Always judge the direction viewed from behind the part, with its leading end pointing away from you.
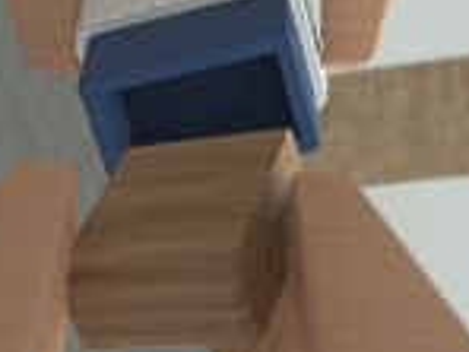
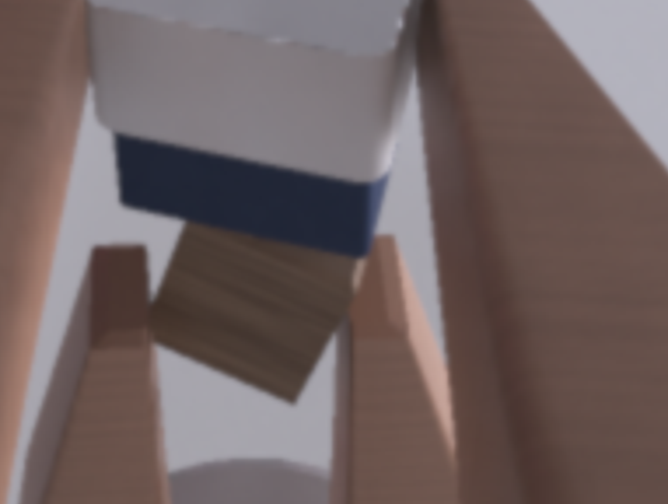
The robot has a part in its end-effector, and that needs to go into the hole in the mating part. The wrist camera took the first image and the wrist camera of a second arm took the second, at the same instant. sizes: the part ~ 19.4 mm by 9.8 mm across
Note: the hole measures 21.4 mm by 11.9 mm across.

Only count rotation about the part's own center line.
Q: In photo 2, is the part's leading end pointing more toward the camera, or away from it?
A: Toward
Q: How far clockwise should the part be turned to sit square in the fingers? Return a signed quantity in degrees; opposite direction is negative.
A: 20
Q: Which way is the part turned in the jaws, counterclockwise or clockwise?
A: Counterclockwise
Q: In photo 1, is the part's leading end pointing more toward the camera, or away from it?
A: Away
